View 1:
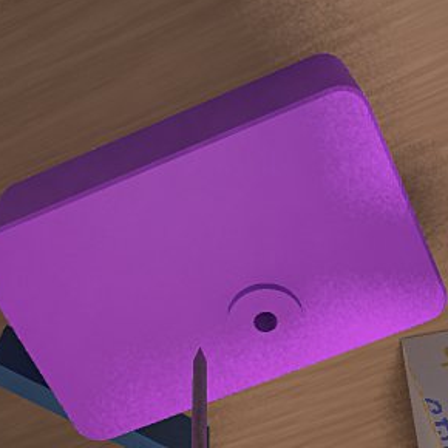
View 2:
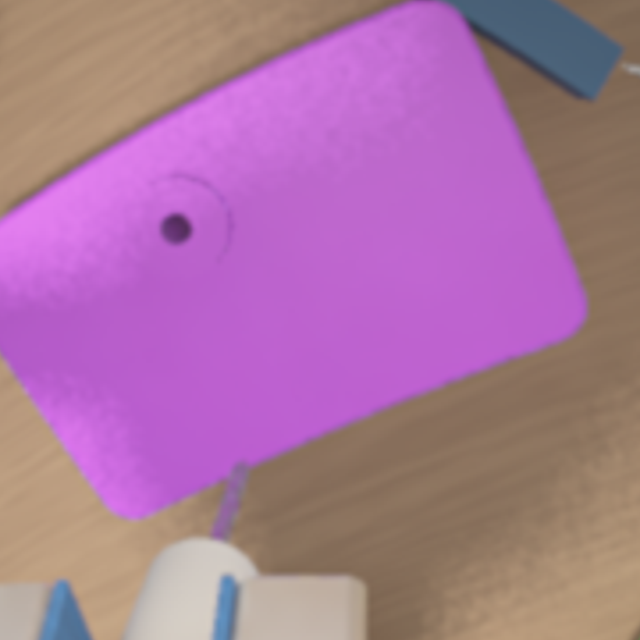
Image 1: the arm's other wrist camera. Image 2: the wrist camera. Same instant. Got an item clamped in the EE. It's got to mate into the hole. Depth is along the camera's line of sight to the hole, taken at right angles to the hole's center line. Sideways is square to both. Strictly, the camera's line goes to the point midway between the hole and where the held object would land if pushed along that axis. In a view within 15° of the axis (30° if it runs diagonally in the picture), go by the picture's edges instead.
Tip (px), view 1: (200, 348)
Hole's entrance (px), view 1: (265, 322)
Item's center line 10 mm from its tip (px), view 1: (199, 401)
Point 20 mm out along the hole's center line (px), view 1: (275, 396)
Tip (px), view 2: (244, 459)
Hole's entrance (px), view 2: (176, 228)
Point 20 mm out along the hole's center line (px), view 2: (141, 255)
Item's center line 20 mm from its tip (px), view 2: (216, 549)
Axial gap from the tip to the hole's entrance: 34.7 mm
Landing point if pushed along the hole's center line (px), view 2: (275, 364)
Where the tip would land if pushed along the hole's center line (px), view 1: (201, 224)
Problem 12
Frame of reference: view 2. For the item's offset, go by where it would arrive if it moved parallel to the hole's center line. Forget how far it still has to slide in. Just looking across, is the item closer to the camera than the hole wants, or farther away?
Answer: farther away
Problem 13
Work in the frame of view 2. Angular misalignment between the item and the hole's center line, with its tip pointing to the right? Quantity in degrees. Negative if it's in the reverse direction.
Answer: 0
